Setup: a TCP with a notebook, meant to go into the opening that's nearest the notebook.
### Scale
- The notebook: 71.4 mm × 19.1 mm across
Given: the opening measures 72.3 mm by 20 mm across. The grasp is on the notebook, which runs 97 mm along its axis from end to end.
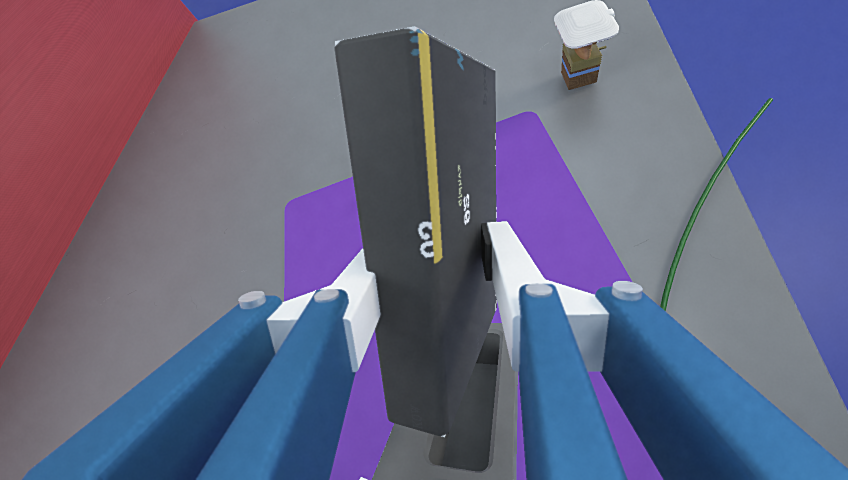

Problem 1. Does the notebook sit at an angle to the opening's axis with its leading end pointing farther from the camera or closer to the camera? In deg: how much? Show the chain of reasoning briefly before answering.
Leading end at (453, 352)
50 mm back along its center line: (446, 222)
If it were straight, that would be at (438, 223)
The difference has a component of 0.6 px farther from the camera
At about 0.92 px/mm, that's 0.6 / 0.92 = 0.7 mm
Its rear end leans asin(0.7 / 50) = 1° that way, so its leading end points closer to the camera
Final answer: 1 degree closer
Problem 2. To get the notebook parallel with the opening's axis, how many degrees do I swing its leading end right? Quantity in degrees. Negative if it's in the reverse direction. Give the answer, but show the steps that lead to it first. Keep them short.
Leading end at (453, 352)
50 mm back along its center line: (446, 222)
If it were straight, that would be at (438, 223)
The difference has a component of 7.7 px right
At about 3.13 px/mm, that's 7.7 / 3.13 = 2.5 mm
Its rear end leans asin(2.5 / 50) = 3° that way, so its leading end points left
Final answer: 3
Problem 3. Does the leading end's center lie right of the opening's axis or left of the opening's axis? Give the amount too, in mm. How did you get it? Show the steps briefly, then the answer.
Leading end at (453, 352), opening at (471, 381)
Gap along the axis ≈ 22.7 mm
Pushed straight in, it lands at (459, 399)
Its miss has a component of 13.8 px left
Scale that way ≈ 2.48 px/mm
Offset = 13.8 / 2.48 = 5.6 mm
Final answer: 5.6 mm left
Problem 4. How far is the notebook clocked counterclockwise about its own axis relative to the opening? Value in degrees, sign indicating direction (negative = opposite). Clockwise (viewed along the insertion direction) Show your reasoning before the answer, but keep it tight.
Across its leading end, its midline runs from (431, 348) to (476, 356)
Matched to the opening, that would run from (431, 350) to (476, 354)
So it's rolled about 7° clockwise
Final answer: -7
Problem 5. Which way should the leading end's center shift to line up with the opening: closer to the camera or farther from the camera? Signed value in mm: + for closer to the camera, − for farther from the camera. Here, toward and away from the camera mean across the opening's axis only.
-9.0
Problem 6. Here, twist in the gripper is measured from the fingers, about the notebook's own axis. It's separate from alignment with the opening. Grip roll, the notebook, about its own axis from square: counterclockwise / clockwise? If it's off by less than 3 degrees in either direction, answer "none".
clockwise
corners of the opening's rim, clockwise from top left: (461, 329), (500, 331), (487, 469), (425, 460)
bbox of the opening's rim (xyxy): [425, 329, 500, 469]
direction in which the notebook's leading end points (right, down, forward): [0.07, 0.94, 0.33]
